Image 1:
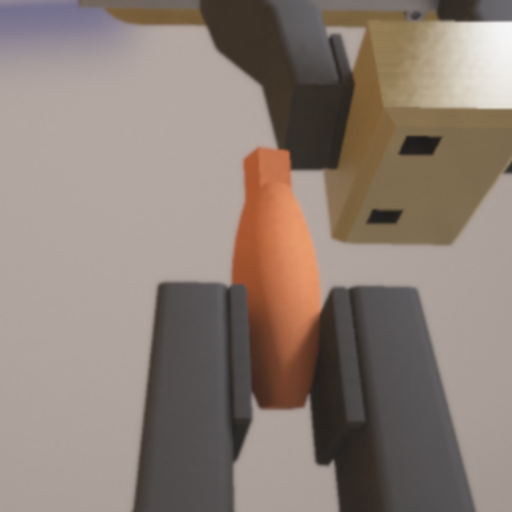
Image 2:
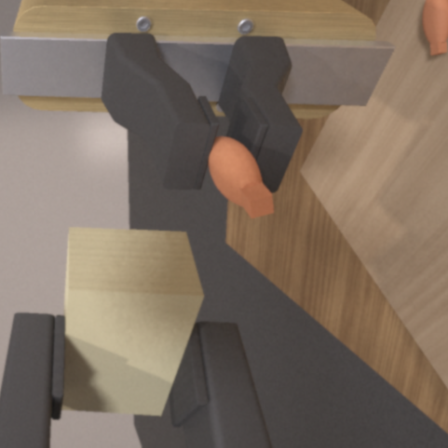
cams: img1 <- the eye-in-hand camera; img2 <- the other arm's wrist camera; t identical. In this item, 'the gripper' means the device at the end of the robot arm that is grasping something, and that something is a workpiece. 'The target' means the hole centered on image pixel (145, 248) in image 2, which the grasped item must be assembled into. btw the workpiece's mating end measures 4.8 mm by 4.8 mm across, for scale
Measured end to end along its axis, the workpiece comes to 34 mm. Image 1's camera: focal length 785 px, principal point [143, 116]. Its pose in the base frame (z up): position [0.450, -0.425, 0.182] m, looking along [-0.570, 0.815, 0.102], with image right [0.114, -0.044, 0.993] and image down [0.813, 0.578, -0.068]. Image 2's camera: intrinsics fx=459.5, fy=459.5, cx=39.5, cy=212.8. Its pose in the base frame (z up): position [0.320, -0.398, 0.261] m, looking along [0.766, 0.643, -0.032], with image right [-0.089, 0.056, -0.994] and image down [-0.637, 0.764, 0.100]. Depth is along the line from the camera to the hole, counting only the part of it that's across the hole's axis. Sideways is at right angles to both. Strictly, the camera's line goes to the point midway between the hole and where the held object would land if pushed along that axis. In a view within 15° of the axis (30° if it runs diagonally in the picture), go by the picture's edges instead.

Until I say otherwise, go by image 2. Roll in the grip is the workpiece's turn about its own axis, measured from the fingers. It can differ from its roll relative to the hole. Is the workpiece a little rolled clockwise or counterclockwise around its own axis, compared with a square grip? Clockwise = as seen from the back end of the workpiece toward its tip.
clockwise
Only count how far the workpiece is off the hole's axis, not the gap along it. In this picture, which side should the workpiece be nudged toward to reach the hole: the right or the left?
It should be nudged toward the left.
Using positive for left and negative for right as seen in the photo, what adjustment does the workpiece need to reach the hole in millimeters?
+25.5 mm
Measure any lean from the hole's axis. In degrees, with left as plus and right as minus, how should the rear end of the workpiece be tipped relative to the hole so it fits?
-5°
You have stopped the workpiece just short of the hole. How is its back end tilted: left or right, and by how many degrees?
Left, 5°
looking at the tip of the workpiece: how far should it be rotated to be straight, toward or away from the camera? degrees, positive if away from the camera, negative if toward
+8°
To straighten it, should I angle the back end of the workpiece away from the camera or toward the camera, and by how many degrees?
Toward the camera, 8 degrees
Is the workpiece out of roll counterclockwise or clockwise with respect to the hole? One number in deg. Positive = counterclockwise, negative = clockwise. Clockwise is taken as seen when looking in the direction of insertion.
-20
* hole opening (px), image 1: [419, 145]
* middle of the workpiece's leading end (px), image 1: [265, 154]
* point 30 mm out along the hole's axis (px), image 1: [459, 338]
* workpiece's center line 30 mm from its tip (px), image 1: [279, 377]
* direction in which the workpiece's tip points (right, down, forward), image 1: [0.01, -0.91, 0.42]
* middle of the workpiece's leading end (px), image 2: [261, 206]
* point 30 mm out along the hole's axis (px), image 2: [131, 170]
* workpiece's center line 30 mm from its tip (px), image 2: [219, 153]
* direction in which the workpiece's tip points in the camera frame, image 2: [-0.03, 0.50, -0.87]
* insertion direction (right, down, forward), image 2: [-0.06, 0.64, -0.77]
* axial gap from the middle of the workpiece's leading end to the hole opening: 6.8 mm
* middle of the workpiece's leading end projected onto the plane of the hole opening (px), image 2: [272, 227]
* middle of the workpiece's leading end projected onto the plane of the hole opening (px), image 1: [263, 115]
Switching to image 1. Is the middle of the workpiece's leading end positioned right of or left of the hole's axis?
left
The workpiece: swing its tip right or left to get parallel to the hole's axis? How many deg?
left, 1 degree
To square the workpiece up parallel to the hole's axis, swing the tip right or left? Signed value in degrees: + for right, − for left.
-1
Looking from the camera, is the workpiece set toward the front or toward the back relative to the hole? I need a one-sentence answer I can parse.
It is set toward the front.
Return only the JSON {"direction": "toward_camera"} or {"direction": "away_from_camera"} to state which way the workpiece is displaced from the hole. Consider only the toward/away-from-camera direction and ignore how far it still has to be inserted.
{"direction": "toward_camera"}
